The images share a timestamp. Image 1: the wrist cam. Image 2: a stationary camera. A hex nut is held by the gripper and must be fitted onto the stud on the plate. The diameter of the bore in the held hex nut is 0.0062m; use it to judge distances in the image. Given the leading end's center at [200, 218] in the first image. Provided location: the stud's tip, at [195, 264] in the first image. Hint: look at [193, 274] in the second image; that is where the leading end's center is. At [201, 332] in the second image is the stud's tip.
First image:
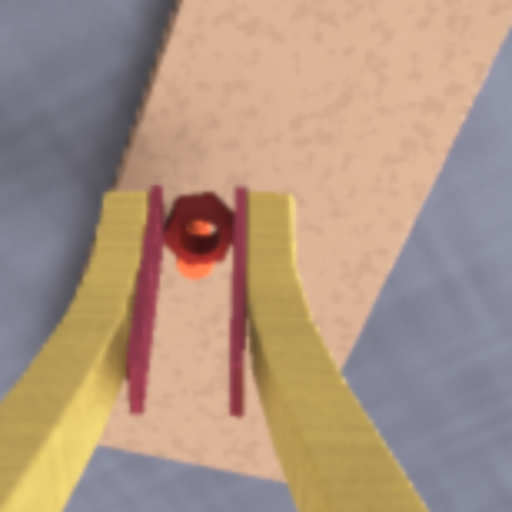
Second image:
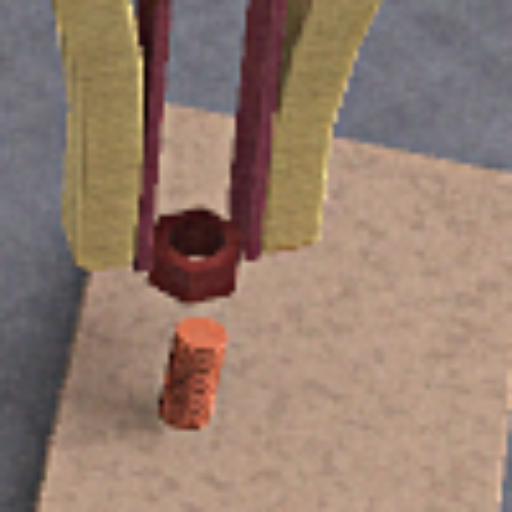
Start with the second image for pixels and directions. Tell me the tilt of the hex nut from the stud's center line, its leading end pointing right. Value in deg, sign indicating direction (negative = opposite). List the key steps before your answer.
Leading end at [193, 274]
10 mm back along its center line: [199, 204]
If it were straight, that would be at [209, 201]
The difference has a component of 8.6 px left
At about 9.25 px/mm, that's 8.6 / 9.25 = 0.9 mm
Its back end leans asin(0.9 / 10) = 5° that way, so its leading end points right
Answer: 5

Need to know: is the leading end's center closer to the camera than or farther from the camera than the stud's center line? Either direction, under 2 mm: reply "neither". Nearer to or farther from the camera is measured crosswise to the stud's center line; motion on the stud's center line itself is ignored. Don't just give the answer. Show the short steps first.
The second image: leading end at [193, 274], stud at [201, 332]
The first image: leading end at [200, 218], stud at [195, 264]
Let g be the gap along the axis, d the offset away from the second image's camera, and s the offset to the right in the second image
s ≈ -2.3 mm
In the second image it looks 6.0 mm out along the axis: 0.8 g + 0.6 d = 6.0
In the first image it looks -6.9 mm out along the axis: 0.59 g - 0.74 d + 0.33 s = -6.9
Solving: g = 0.8 mm, d = 8.9 mm
Answer: farther

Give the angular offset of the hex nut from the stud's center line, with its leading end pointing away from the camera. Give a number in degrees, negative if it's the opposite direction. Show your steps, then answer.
Leading end at [193, 274]
10 mm back along its center line: [199, 204]
If it were straight, that would be at [209, 201]
The difference has a component of 4.9 px closer to the camera
At about 5.4 px/mm, that's 4.9 / 5.4 = 0.9 mm
Its back end leans asin(0.9 / 10) = 5° that way, so its leading end points farther from the camera
Answer: 5
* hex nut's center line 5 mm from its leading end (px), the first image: [199, 238]
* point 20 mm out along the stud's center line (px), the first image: [205, 348]
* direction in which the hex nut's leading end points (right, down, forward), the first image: [0.08, -0.52, 0.85]
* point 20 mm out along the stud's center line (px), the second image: [235, 183]
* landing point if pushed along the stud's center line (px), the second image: [191, 280]
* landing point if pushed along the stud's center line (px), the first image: [200, 215]

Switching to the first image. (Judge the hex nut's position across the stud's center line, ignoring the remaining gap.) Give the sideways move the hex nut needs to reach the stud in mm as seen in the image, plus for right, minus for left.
-1.6 mm
